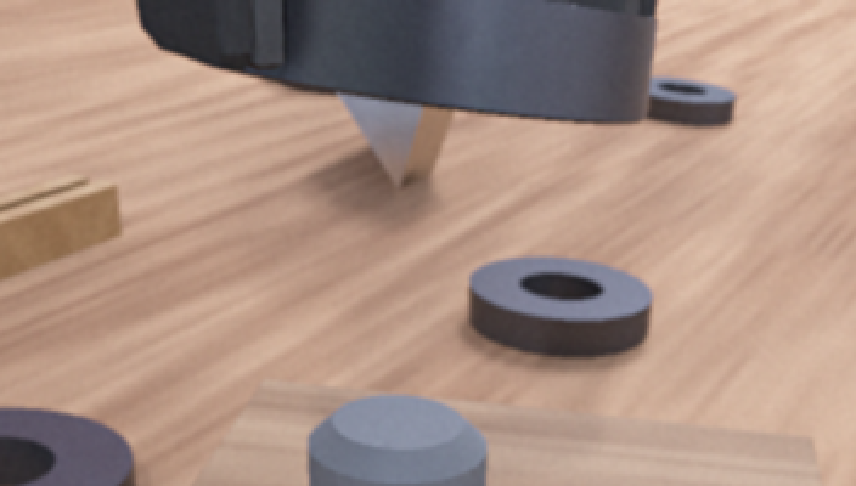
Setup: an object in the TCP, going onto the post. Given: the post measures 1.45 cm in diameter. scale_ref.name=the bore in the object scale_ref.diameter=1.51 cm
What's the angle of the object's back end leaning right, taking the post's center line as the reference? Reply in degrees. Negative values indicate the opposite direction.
3
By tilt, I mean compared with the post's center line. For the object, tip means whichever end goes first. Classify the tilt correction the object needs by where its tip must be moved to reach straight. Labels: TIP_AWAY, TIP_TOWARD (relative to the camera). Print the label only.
TIP_AWAY
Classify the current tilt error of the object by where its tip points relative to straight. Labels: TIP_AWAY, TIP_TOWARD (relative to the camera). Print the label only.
TIP_TOWARD
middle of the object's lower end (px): (423, 88)
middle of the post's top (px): (398, 420)
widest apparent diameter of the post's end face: 132 px
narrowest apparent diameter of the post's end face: 54 px
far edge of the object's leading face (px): (420, 73)
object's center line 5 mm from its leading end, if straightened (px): (424, 14)
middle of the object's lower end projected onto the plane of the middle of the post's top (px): (419, 414)
